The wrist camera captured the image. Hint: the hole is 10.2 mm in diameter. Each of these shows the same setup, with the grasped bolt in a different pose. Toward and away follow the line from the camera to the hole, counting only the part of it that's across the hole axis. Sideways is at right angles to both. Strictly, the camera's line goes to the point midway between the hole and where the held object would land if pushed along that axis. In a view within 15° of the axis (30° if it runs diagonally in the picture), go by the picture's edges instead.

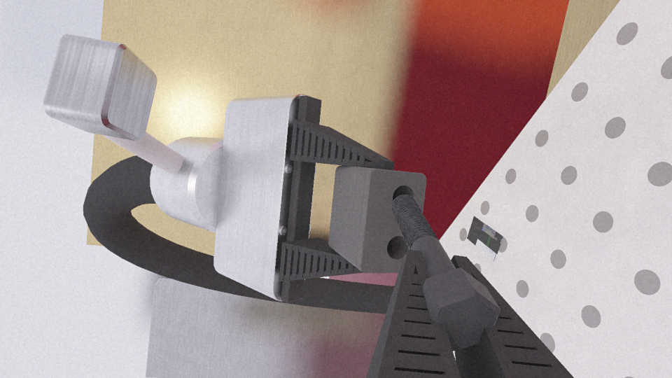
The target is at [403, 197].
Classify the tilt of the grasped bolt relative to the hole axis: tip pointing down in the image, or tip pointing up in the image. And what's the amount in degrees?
Up, 19.2°
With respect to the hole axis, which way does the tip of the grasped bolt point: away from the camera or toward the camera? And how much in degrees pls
Away, 12.7°
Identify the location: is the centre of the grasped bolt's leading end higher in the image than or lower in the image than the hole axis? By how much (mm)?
Lower, 3 mm
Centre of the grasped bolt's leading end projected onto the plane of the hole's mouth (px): [396, 203]
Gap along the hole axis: 6 mm

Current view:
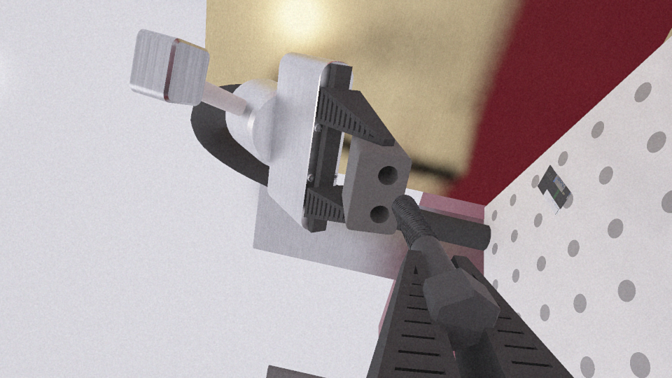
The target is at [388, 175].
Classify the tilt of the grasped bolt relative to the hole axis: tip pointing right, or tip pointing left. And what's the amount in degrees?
0.0°
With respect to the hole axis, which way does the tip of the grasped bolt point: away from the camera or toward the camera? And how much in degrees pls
0.0°
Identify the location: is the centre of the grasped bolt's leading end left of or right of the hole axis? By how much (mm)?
0 mm
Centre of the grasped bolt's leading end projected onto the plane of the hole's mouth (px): [388, 175]
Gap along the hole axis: 37 mm

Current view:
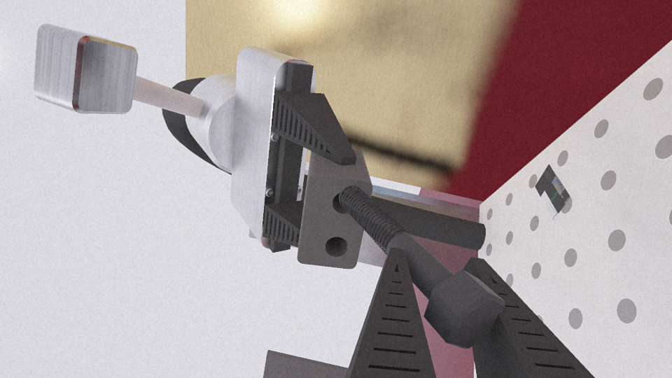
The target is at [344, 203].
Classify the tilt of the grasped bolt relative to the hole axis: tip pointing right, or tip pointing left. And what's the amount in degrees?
Left, 22.6°
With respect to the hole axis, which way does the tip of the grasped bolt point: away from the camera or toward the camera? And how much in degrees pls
Toward, 8.1°
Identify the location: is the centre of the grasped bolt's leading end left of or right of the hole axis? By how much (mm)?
Right, 2 mm
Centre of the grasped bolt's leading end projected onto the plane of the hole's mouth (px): [348, 187]
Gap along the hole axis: 8 mm

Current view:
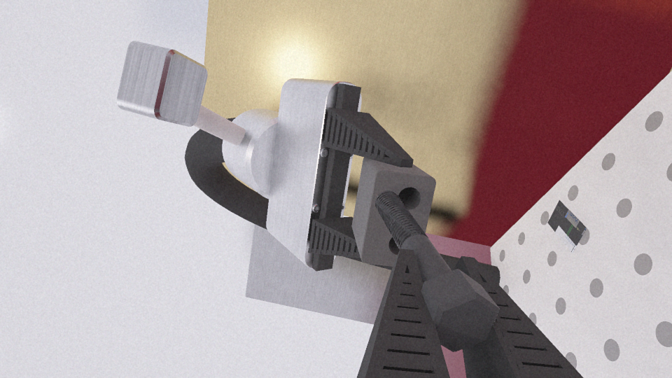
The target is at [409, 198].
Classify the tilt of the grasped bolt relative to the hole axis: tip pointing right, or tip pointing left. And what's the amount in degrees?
Left, 5.1°
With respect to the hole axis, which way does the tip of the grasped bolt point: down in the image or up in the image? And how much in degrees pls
Up, 9.4°
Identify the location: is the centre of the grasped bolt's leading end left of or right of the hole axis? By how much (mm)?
Left, 12 mm
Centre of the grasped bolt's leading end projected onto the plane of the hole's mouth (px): [381, 193]
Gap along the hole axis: 12 mm

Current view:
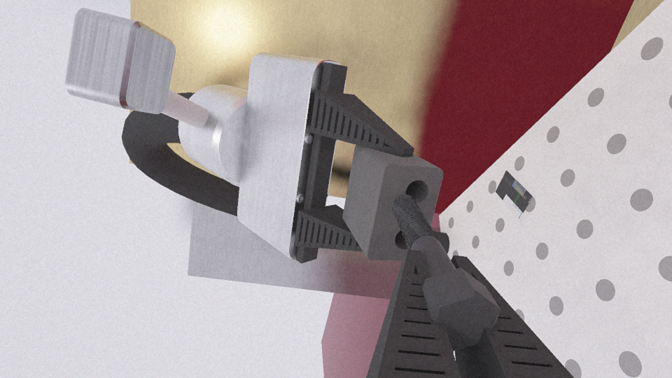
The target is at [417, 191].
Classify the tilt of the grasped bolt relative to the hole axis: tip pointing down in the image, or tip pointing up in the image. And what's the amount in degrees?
Up, 8.8°
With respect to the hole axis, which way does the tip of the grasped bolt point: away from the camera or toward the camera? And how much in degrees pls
Away, 7.2°
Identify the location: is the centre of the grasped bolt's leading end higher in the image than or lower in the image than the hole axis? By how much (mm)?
Lower, 8 mm
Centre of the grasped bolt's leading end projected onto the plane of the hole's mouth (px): [399, 201]
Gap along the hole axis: 4 mm

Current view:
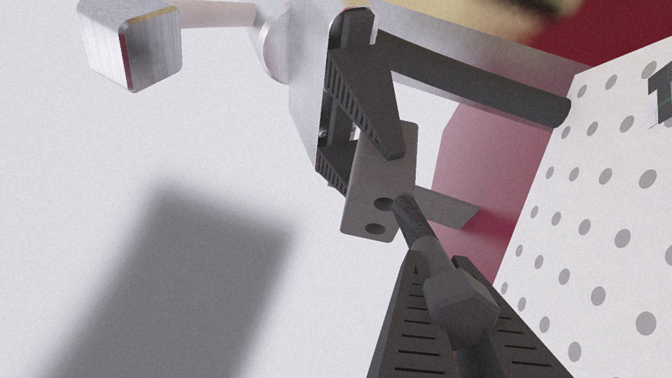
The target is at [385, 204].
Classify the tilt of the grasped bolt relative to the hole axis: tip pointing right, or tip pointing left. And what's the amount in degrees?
Left, 12.4°
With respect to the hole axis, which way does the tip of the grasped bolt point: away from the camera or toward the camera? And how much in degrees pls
Away, 31.9°
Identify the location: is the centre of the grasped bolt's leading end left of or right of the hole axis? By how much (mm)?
Right, 7 mm
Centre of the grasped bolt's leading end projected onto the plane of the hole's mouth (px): [404, 195]
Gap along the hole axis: 5 mm

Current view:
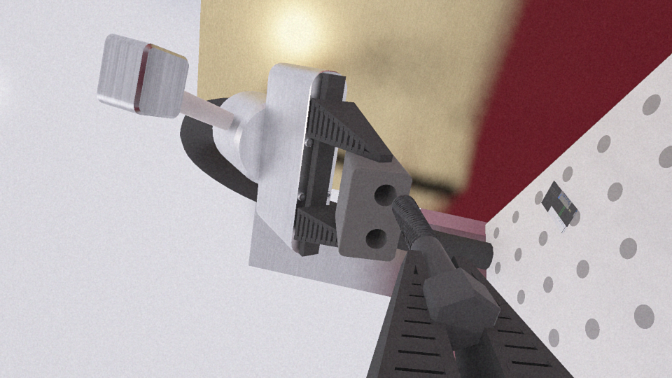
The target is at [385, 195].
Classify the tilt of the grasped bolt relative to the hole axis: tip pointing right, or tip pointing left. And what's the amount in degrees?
Right, 1.5°
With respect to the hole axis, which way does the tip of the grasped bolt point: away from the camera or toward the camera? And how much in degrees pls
Toward, 1.9°
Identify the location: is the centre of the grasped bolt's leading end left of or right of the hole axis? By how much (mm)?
Right, 5 mm
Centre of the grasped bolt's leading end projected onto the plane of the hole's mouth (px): [396, 193]
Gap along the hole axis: 15 mm

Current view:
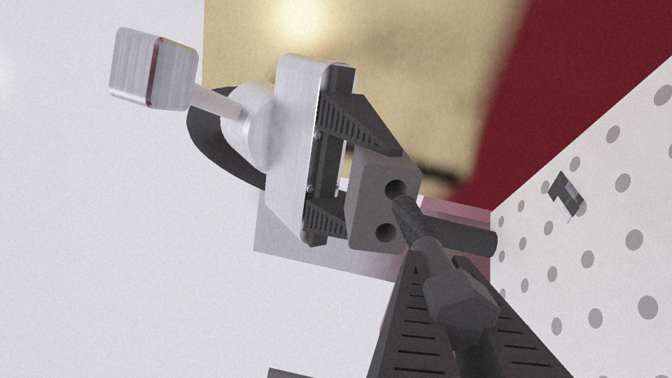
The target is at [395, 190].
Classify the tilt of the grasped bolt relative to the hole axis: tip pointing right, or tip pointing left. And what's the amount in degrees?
Left, 0.1°
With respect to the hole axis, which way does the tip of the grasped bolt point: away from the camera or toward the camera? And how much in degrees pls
Toward, 0.2°
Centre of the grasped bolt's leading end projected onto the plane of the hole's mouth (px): [395, 190]
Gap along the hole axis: 17 mm
